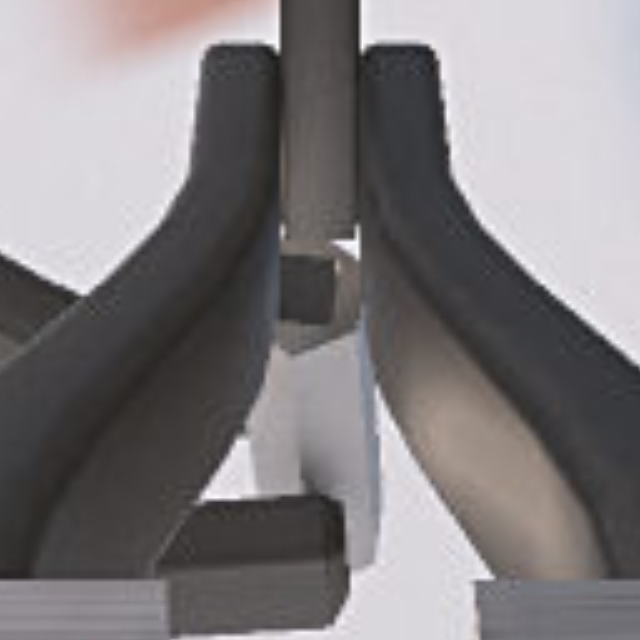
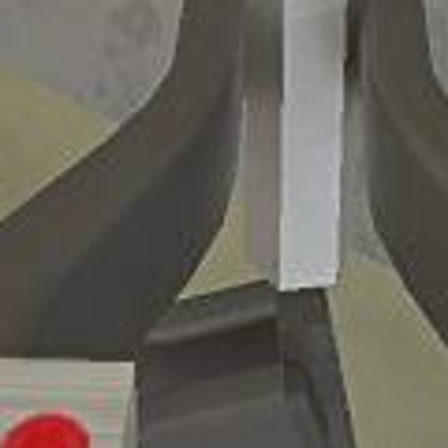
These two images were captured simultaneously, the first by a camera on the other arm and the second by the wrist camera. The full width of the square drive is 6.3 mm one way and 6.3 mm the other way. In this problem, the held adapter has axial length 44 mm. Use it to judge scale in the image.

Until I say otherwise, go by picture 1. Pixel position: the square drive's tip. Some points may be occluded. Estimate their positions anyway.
[319, 212]
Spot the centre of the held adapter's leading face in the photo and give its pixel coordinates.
[299, 288]
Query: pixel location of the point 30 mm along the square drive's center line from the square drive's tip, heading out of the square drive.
[319, 446]
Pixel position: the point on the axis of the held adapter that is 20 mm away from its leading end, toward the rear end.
[311, 405]
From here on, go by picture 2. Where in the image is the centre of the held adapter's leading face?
[299, 251]
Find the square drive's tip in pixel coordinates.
[300, 305]
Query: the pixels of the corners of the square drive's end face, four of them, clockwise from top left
[275, 287], [324, 281], [326, 323], [275, 330]
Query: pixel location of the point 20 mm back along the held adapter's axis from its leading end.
[302, 112]
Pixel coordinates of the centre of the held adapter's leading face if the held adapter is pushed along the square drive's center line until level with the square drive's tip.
[312, 316]
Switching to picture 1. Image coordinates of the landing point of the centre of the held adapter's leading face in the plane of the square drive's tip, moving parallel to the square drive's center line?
[298, 200]
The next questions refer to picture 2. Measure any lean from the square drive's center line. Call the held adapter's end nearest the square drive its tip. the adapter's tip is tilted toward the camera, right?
yes
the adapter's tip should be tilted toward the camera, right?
no
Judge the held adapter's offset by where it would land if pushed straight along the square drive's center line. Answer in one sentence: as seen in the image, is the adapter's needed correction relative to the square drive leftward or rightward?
Its needed correction is leftward.
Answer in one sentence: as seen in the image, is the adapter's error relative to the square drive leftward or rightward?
Its error is rightward.
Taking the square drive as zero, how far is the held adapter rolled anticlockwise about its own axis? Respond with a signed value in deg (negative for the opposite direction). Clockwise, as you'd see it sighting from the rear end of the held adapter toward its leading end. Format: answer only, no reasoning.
9
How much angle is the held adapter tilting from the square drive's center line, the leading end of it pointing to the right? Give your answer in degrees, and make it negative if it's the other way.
-10
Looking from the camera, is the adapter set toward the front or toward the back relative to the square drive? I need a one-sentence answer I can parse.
It is set toward the front.
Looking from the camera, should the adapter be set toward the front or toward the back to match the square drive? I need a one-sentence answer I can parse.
It should be set toward the back.
